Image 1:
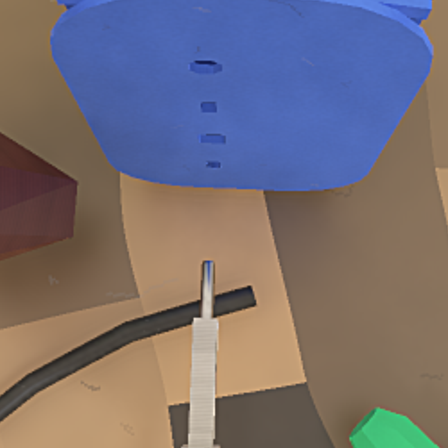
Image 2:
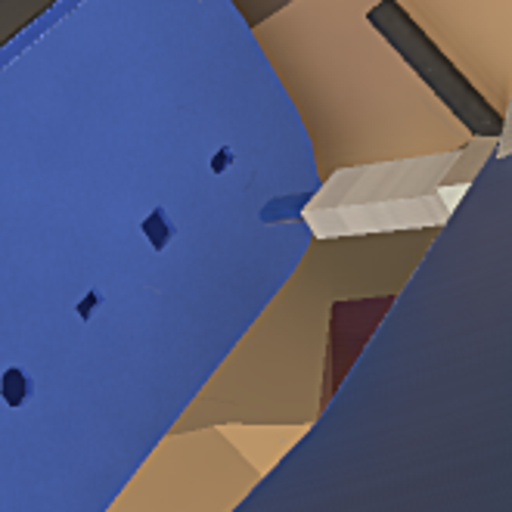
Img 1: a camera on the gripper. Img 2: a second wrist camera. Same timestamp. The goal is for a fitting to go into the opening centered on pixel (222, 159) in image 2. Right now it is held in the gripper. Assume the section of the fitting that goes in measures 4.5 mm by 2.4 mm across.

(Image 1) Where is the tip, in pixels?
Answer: [208, 262]
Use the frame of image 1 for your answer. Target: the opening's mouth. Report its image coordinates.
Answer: [213, 164]
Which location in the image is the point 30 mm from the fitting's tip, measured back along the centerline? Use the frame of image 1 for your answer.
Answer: [201, 427]
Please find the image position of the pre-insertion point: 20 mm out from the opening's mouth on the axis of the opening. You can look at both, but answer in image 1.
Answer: [209, 258]
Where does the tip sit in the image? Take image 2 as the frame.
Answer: [268, 211]
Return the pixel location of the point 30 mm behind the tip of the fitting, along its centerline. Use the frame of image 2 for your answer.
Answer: [445, 187]
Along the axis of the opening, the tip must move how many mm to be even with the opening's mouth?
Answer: 24 mm
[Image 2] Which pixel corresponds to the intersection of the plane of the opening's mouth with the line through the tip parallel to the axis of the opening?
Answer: [155, 225]
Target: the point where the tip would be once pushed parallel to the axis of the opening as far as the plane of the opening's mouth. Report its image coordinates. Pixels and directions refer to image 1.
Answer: [214, 138]
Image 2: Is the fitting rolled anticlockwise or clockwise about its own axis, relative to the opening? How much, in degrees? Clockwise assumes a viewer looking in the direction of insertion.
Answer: Unclear from this view: probably between 27 deg clockwise and 6 deg anticlockwise. I'd look again from closer, or from another side.
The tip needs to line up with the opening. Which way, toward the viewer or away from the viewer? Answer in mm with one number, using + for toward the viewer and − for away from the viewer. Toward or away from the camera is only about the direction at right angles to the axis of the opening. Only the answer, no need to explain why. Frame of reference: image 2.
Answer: -15
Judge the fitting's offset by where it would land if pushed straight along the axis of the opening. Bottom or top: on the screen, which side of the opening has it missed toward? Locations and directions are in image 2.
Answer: bottom
